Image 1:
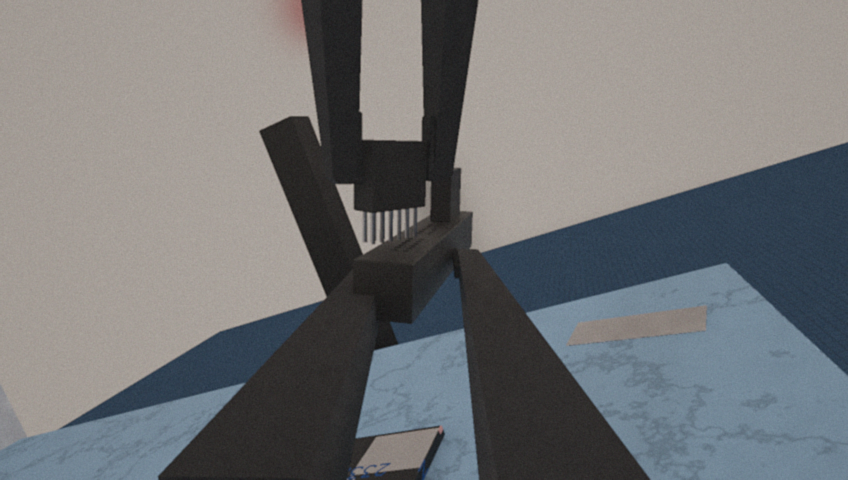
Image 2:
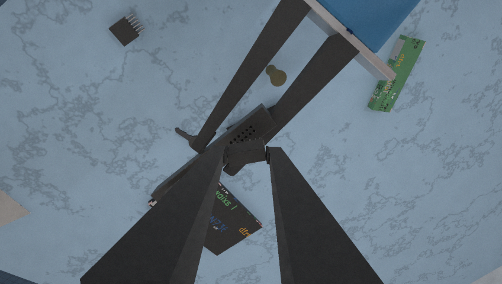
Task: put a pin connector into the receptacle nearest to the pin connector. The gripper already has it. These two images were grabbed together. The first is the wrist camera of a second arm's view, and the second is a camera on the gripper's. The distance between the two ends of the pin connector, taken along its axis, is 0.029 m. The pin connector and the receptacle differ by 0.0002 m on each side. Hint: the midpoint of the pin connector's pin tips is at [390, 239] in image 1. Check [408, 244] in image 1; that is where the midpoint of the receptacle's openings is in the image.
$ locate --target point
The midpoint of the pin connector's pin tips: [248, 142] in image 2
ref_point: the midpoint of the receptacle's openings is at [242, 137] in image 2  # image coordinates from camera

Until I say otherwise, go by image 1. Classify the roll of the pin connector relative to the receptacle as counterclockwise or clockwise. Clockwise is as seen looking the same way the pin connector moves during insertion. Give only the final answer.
Clockwise
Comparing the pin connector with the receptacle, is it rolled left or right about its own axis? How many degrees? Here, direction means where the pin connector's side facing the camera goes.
Left, 28°
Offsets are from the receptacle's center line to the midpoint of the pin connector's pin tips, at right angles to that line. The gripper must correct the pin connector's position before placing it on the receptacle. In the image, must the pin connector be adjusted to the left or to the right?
To the right
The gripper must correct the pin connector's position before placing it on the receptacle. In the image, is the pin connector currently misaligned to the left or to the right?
To the left
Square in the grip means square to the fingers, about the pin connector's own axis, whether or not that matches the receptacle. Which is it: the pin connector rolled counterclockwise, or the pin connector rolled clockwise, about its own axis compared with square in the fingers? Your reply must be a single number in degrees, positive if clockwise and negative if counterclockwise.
-12
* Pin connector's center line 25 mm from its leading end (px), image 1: [391, 155]
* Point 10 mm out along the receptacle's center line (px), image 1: [408, 211]
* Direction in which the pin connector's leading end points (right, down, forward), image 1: [-0.02, 0.98, 0.19]
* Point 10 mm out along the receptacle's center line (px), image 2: [241, 141]
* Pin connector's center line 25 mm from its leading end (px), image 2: [246, 155]
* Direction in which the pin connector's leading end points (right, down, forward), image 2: [0.02, -0.29, 0.96]
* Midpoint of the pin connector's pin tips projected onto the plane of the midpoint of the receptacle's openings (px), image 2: [248, 142]
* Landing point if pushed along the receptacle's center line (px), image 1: [390, 243]
